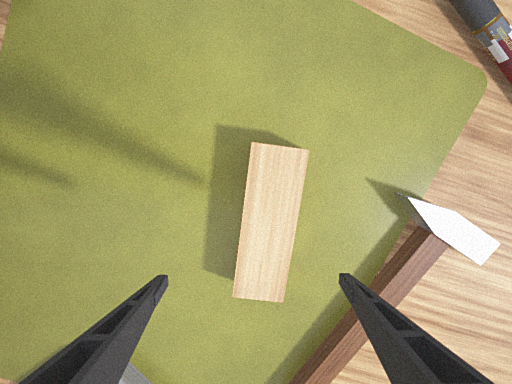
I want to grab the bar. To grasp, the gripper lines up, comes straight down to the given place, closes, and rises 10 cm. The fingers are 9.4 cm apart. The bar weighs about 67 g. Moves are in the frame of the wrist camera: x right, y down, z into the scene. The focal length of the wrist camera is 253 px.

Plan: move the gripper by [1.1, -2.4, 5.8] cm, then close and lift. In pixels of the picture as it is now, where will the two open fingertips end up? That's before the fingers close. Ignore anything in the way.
[207, 222] and [328, 221]

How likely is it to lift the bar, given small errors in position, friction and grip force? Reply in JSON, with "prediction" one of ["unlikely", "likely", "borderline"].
{"prediction": "likely"}

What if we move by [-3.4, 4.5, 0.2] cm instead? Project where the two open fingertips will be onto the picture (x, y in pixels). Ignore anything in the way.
[109, 358] and [277, 356]

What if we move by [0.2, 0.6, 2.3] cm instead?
[184, 276] and [330, 275]

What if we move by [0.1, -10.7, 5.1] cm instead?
[193, 113] and [317, 113]

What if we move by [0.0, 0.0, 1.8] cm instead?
[178, 269] and [329, 268]

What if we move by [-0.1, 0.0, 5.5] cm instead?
[192, 254] and [314, 253]

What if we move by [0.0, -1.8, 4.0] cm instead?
[187, 234] and [320, 233]

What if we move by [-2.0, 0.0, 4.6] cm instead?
[162, 257] and [290, 256]

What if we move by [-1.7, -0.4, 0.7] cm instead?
[143, 268] and [306, 267]
